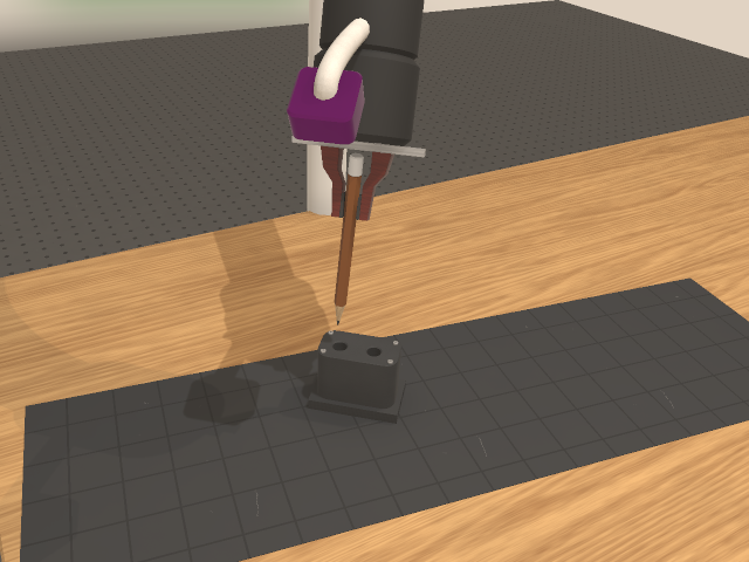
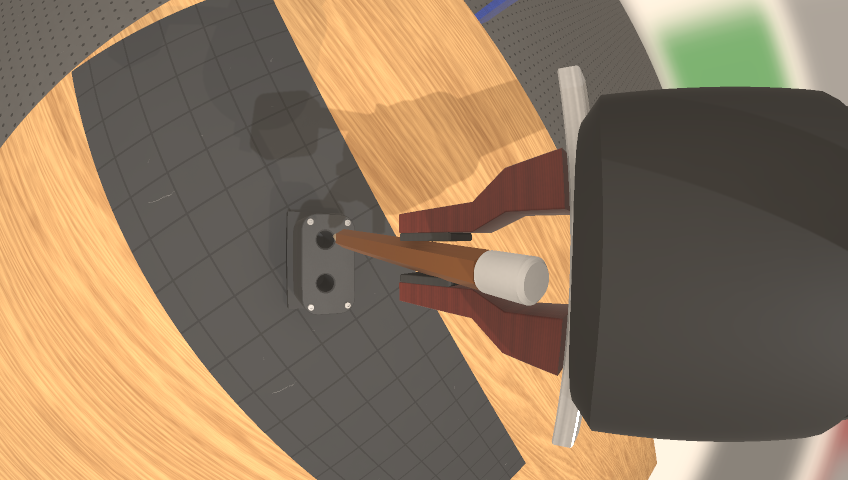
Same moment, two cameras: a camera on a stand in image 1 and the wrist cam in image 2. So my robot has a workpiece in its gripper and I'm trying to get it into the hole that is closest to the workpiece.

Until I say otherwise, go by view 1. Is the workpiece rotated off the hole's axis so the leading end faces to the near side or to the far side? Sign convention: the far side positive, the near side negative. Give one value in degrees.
0.0

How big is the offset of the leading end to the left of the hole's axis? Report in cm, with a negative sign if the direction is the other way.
0.20

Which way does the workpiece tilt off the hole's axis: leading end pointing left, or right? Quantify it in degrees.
4.2 degrees left

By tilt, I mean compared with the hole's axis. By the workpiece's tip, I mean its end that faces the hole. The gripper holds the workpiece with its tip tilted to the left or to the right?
The tip is tilted to the left.
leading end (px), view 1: (337, 324)
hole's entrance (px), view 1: (339, 345)
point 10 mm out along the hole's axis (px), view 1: (340, 335)
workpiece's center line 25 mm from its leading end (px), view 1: (340, 299)
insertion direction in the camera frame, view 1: [-0.04, 0.84, 0.54]
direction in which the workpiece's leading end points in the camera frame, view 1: [-0.11, 0.84, 0.53]
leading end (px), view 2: (333, 235)
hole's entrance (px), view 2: (325, 239)
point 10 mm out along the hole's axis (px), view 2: (329, 239)
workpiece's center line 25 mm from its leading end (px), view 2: (345, 238)
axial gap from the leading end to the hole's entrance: 2.05 cm
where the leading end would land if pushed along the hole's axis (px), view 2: (325, 236)
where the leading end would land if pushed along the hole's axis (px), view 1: (337, 345)

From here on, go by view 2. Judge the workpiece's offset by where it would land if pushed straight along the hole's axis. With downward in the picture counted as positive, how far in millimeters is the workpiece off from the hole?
-2.1 mm

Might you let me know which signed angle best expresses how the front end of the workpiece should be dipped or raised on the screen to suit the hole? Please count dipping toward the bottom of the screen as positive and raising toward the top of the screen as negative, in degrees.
+4.1°
